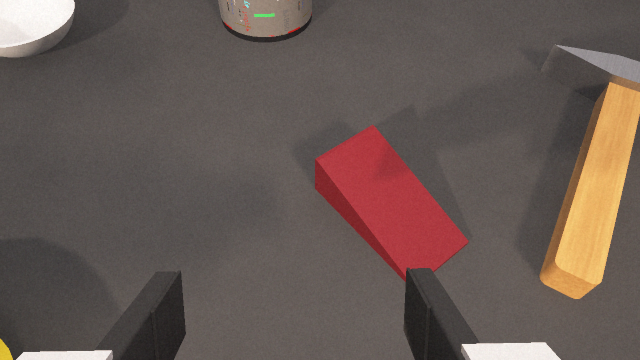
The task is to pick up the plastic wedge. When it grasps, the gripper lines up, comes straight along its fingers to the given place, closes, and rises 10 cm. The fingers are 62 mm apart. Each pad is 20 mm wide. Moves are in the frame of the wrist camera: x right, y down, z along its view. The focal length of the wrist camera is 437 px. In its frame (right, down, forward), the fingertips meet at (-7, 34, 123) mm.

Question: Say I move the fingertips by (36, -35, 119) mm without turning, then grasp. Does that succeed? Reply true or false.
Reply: false

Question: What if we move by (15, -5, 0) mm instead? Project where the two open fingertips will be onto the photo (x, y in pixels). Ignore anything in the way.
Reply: (236, 284) and (456, 281)

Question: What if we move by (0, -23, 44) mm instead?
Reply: (220, 208) and (382, 207)

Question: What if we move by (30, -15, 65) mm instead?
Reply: (300, 224) and (444, 222)

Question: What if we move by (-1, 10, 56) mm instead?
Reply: (223, 288) and (375, 286)
